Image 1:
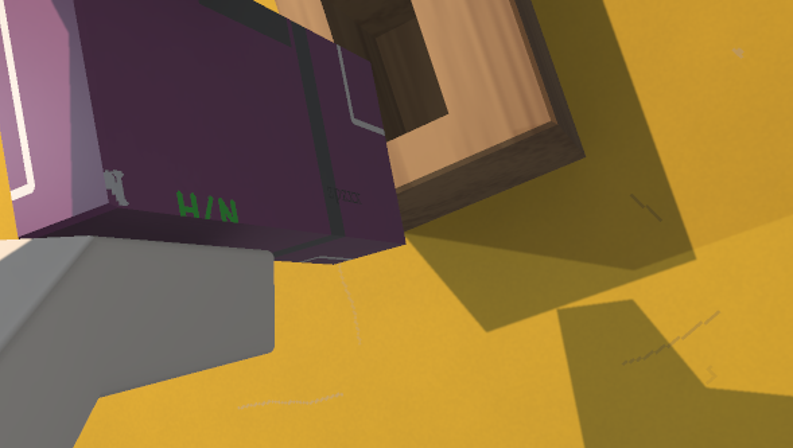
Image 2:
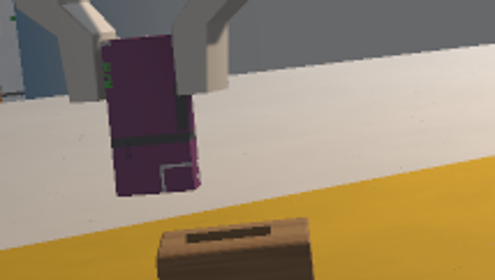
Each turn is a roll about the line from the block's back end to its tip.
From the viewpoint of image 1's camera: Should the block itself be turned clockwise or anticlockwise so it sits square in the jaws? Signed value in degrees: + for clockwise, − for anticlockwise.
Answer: 12
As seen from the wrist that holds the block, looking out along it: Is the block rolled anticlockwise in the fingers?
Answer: Yes
